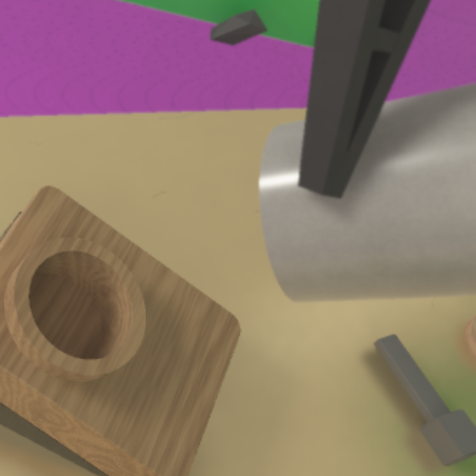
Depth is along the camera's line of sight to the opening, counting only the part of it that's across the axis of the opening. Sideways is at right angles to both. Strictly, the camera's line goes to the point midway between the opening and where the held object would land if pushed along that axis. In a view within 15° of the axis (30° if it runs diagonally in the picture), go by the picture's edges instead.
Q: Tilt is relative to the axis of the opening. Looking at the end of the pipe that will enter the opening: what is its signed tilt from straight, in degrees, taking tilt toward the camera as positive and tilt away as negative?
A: 18°
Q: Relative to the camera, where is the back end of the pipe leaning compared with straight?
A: Away from the camera
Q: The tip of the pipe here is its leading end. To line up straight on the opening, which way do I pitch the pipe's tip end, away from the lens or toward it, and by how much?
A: Away from the lens, 18°
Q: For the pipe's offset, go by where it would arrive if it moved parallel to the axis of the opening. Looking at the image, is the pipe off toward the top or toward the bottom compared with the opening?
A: It's off toward the bottom of the image.
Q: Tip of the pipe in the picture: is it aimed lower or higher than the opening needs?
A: higher
